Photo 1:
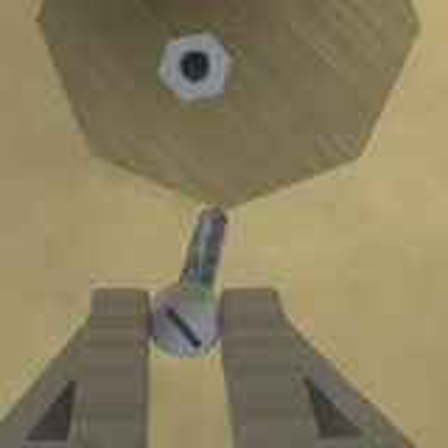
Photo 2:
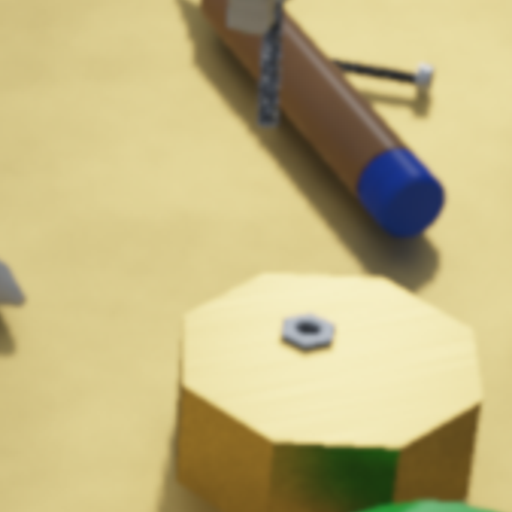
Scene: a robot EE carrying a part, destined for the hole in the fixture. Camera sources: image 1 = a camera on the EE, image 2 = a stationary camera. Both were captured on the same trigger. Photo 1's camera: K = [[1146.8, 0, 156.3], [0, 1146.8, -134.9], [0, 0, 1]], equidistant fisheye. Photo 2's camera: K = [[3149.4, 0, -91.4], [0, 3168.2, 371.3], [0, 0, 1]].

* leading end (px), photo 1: (213, 221)
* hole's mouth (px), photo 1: (195, 66)
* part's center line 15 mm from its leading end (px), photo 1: (200, 269)
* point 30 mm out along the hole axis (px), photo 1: (202, 104)
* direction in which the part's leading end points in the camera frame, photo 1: [0.15, -0.08, 0.99]
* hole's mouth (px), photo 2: (308, 327)
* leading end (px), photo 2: (267, 124)
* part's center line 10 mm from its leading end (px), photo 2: (270, 76)
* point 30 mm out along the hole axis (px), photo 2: (321, 201)
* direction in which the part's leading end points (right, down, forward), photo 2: [-0.01, 0.90, 0.43]
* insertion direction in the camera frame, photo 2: [-0.01, 0.82, 0.57]
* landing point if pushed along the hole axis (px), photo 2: (249, 315)
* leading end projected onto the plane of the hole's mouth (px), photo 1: (200, 139)
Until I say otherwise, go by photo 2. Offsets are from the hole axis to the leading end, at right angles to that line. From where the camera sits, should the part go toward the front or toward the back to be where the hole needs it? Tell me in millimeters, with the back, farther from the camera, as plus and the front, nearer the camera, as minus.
-3 mm
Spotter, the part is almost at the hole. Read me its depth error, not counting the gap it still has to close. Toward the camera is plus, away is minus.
-3 mm
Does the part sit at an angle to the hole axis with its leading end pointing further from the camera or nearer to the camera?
nearer
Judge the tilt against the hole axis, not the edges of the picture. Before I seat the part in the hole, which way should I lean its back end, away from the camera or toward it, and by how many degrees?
Toward the camera, by 9 degrees.
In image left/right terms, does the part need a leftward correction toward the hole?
No
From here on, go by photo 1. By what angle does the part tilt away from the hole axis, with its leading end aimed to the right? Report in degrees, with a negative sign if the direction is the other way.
8
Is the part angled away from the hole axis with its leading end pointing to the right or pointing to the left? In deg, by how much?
8 degrees right
